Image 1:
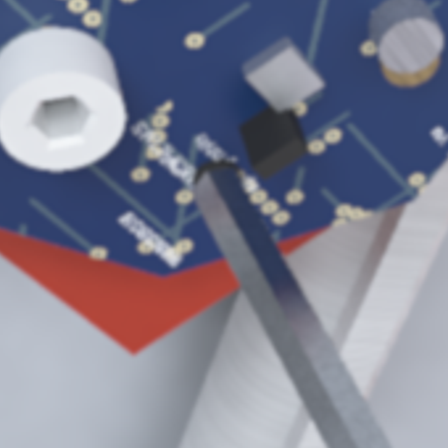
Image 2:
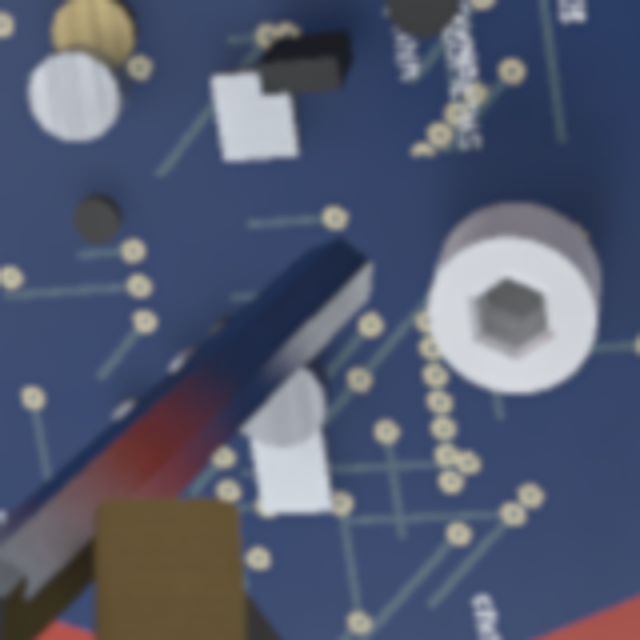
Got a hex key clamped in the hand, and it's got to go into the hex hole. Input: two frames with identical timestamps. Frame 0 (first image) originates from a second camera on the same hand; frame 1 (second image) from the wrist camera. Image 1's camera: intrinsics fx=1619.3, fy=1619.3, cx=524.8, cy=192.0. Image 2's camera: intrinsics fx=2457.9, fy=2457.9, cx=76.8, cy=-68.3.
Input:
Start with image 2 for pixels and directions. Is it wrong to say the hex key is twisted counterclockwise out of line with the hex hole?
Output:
Yes
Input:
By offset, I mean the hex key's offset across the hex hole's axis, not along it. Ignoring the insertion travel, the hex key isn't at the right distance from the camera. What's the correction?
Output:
Move it farther from the camera.
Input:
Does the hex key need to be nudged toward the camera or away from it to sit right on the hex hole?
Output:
Away from it
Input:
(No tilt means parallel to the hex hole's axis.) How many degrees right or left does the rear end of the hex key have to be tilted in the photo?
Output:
9° right.
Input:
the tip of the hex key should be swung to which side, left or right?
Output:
left
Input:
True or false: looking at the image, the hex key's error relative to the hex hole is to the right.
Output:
False
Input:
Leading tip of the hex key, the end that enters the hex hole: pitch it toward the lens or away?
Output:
Toward the lens
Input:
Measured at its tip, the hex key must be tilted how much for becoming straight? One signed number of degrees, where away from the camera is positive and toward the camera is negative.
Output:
-4°
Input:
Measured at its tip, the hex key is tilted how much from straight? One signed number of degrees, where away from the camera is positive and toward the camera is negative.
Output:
+4°
